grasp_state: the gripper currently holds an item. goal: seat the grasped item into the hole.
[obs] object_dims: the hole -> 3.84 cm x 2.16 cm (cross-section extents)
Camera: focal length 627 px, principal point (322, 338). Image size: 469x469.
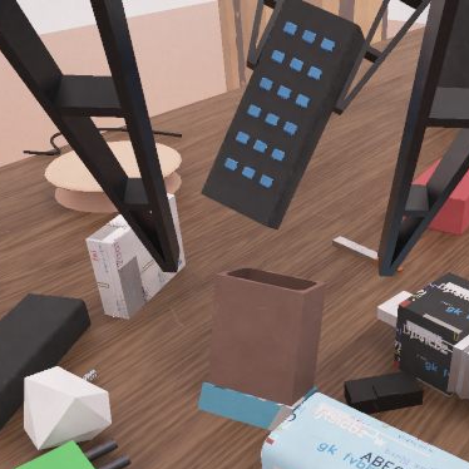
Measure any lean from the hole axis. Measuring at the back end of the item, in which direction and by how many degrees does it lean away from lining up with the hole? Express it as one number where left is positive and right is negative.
-19°
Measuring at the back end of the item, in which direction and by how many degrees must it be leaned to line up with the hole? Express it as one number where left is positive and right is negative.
+19°
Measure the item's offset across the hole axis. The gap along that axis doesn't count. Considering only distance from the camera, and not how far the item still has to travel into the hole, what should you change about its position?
Move it closer to the camera
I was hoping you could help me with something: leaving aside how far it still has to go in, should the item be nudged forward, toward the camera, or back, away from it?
forward
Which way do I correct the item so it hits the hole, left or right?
right
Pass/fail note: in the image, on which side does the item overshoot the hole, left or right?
Left
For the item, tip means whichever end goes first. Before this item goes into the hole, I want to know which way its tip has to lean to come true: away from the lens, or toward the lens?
Away from the lens
